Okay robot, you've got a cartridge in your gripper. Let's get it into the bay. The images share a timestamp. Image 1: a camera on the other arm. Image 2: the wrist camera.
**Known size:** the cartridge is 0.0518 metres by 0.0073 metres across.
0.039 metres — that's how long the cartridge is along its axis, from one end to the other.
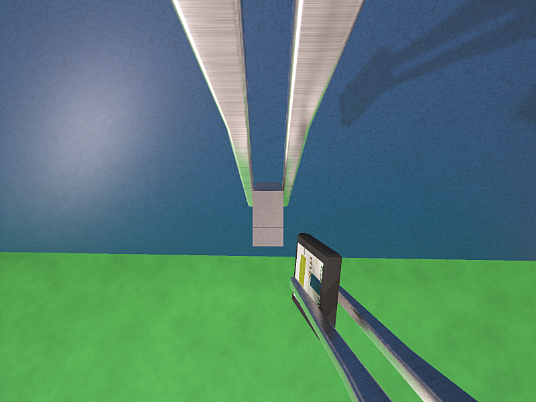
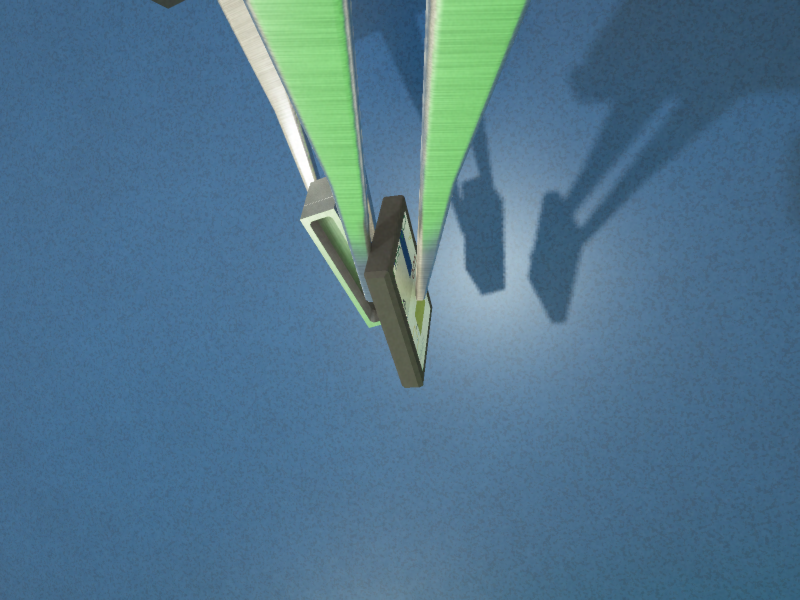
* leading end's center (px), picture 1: (317, 242)
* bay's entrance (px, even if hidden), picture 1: (267, 233)
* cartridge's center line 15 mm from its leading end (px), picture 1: (314, 271)
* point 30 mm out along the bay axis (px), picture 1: (267, 291)
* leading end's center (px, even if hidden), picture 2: (409, 255)
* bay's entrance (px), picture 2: (353, 273)
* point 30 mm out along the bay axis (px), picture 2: (344, 332)
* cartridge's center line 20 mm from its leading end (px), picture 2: (403, 294)
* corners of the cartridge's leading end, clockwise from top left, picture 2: (386, 197), (401, 195), (429, 304), (416, 305)
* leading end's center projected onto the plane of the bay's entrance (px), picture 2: (410, 248)
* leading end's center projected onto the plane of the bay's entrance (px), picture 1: (317, 234)

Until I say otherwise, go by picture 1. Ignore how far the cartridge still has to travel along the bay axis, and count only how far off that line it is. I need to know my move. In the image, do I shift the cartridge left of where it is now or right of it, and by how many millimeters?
Left of it, 24.6 mm

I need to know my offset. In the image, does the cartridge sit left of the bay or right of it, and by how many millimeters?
Right of it, 24.6 mm

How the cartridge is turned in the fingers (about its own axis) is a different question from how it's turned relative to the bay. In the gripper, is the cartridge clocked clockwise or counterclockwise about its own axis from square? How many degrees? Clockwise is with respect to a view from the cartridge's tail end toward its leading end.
12° counterclockwise

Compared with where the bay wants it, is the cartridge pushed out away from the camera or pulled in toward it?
Pulled in

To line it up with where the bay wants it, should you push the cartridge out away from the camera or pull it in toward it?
Push out

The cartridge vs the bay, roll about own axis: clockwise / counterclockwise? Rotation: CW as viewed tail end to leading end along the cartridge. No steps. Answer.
clockwise

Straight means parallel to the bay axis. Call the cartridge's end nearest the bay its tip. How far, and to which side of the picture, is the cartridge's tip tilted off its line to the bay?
5° to the right

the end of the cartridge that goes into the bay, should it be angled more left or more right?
left

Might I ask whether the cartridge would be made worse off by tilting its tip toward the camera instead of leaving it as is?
No

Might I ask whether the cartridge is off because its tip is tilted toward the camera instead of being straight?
No

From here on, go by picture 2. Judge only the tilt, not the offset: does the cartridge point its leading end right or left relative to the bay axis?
right

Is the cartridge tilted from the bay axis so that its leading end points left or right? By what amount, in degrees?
5° right
